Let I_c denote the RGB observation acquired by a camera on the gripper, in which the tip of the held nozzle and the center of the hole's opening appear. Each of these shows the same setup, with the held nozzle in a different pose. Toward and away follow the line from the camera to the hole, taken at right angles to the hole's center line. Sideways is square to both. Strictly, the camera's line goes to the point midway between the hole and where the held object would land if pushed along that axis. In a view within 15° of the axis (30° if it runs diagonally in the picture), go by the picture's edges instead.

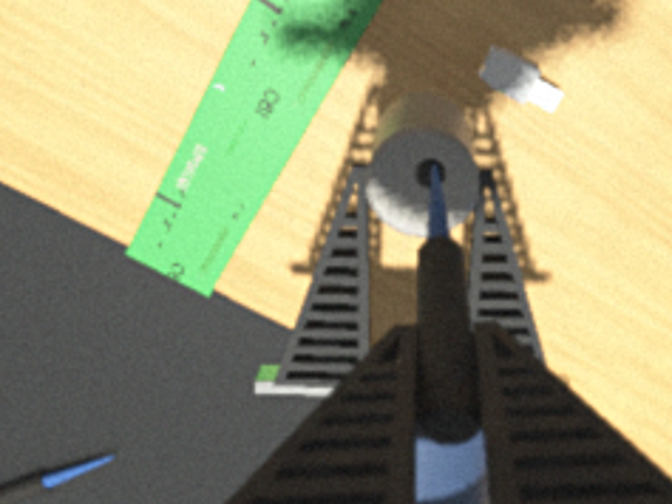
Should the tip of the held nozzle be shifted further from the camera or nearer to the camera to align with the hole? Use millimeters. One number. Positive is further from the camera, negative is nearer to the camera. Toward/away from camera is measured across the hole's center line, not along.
4.8
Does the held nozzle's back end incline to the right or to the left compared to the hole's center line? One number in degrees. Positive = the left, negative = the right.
-1
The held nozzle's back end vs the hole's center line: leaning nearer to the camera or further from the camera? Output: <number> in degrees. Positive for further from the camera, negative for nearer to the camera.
9

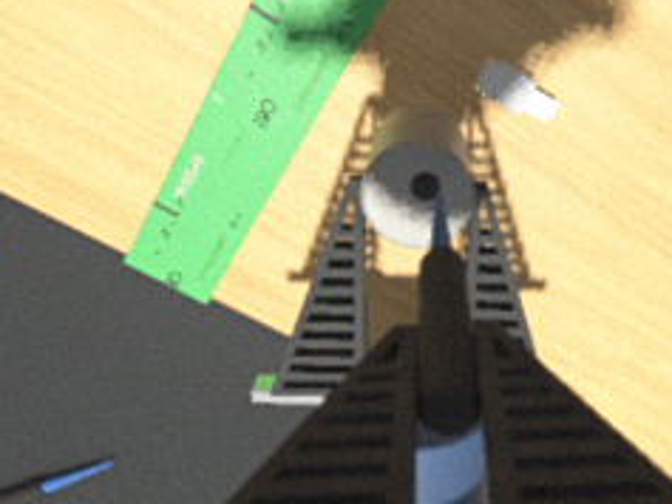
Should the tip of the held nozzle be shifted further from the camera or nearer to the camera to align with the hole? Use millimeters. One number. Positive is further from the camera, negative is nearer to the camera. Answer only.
0.1
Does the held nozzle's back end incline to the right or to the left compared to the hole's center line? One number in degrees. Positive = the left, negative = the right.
0
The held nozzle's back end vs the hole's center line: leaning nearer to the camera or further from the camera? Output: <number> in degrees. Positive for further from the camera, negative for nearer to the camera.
2

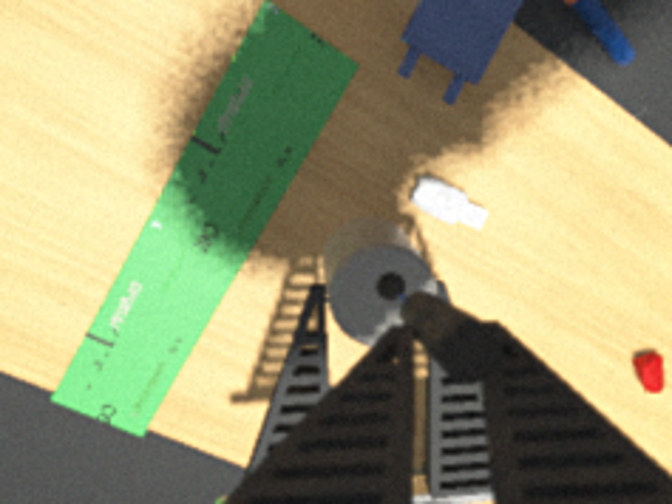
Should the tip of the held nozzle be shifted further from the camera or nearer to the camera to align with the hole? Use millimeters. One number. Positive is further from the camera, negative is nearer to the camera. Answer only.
-2.5
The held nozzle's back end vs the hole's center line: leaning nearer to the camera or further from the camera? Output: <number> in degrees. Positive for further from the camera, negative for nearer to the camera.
-11

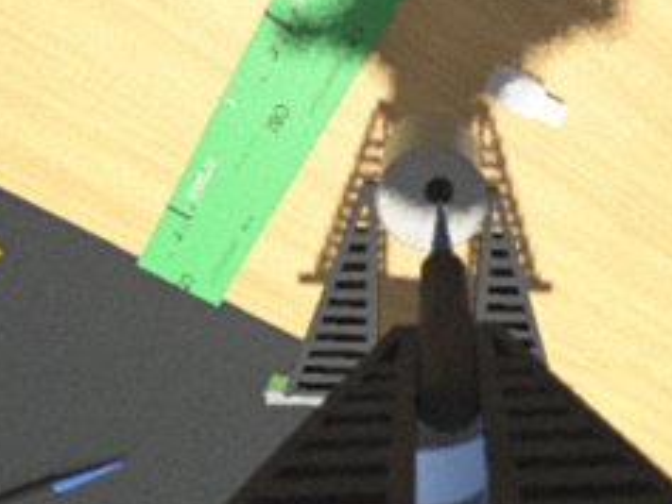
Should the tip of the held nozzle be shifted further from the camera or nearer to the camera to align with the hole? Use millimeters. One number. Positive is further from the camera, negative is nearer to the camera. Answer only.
0.0
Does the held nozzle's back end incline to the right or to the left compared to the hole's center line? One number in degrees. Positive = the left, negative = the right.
0
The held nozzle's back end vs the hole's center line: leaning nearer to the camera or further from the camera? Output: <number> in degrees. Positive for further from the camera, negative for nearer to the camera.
0

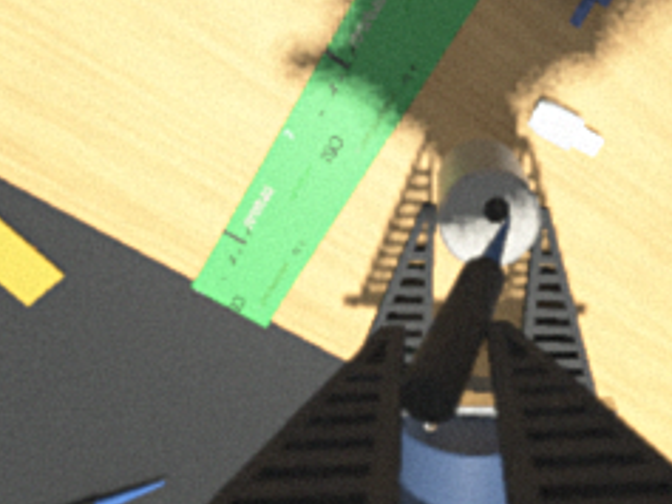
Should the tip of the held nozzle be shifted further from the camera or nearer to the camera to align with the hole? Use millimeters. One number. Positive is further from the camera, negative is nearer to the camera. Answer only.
5.1
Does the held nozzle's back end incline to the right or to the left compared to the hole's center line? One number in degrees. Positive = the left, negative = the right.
13

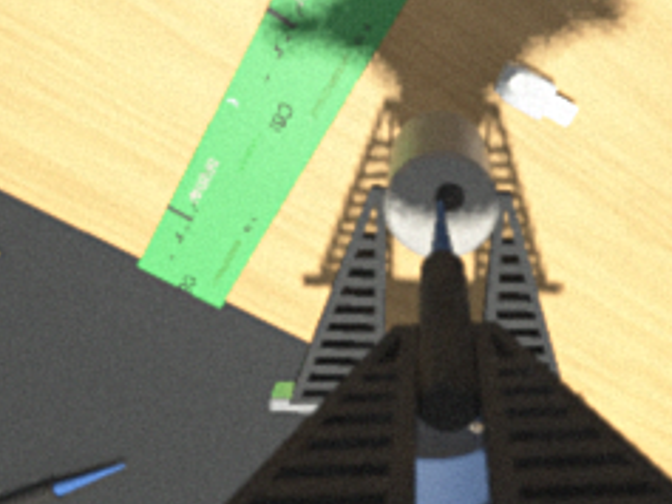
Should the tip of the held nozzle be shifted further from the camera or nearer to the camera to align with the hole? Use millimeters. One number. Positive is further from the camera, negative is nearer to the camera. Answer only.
-0.5
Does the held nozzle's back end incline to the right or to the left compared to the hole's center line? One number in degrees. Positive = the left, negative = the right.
0
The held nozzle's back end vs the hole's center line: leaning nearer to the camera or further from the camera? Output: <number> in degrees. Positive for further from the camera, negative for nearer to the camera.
-1

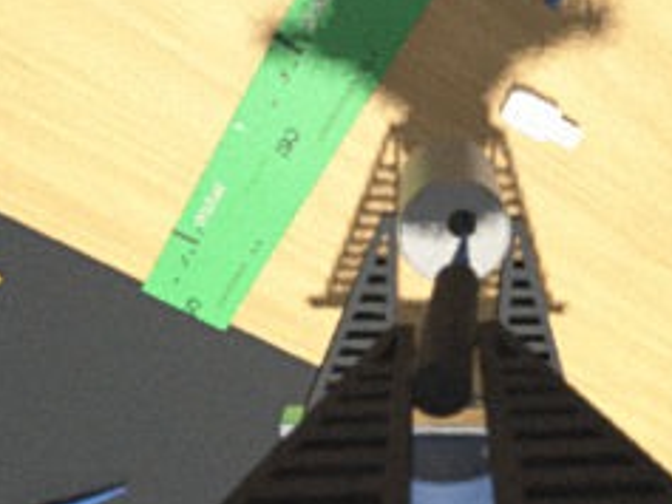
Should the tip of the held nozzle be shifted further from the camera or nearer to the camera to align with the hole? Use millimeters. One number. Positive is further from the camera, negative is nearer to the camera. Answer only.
-2.9
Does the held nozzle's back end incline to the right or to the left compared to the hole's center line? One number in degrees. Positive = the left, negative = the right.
5
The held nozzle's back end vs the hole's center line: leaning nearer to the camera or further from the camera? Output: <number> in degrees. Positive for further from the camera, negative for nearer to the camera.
-8
